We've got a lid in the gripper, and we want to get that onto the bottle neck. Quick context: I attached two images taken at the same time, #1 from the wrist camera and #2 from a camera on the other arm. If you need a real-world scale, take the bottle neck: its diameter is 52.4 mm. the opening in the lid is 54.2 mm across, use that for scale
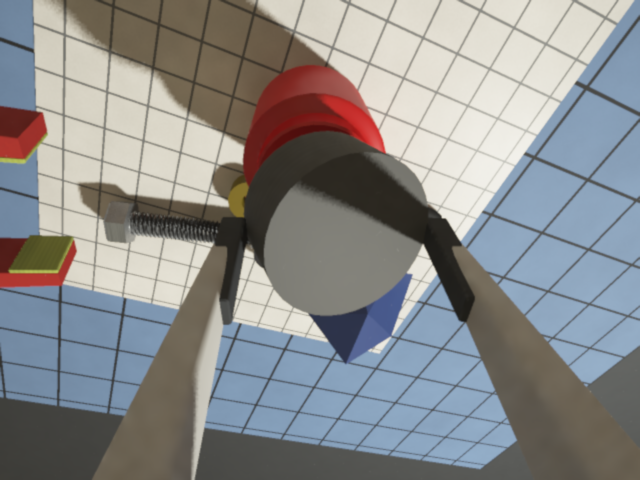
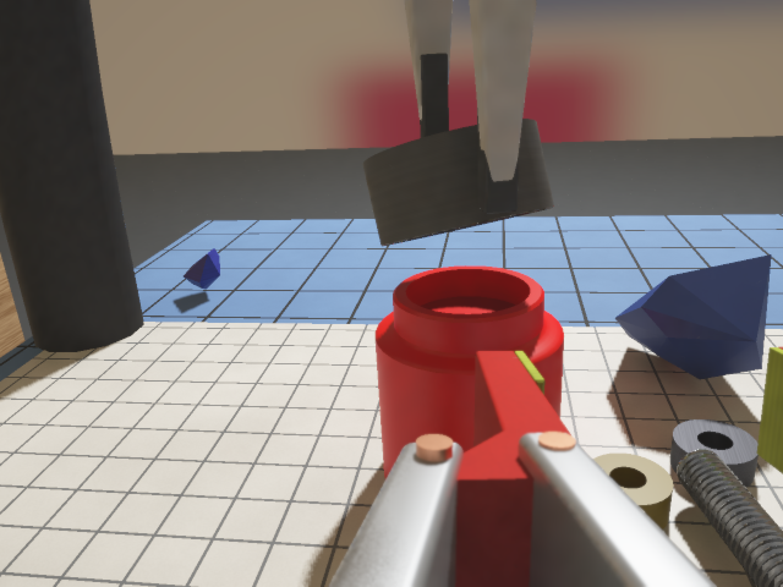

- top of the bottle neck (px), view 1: (316, 182)
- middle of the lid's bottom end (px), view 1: (319, 208)
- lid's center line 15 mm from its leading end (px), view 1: (335, 225)
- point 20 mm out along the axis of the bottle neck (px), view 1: (318, 205)
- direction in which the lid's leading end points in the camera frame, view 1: [-0.38, -0.45, 0.81]
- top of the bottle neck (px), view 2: (467, 289)
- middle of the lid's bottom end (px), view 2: (466, 227)
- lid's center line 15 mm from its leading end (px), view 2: (456, 183)
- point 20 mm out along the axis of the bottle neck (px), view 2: (466, 234)
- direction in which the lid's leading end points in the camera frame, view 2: [0.22, 0.97, 0.06]
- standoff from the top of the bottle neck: 22.3 mm
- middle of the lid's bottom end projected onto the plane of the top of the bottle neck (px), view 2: (467, 289)
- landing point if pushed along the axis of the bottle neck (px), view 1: (317, 182)

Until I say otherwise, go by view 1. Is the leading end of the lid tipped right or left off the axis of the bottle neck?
left

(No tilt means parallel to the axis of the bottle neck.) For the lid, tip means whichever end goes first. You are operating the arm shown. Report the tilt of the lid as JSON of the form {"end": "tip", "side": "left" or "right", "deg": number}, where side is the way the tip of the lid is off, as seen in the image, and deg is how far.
{"end": "tip", "side": "left", "deg": 20}

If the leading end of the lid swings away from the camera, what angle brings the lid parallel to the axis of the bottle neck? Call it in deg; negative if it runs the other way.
-4

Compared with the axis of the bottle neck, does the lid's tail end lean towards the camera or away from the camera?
towards
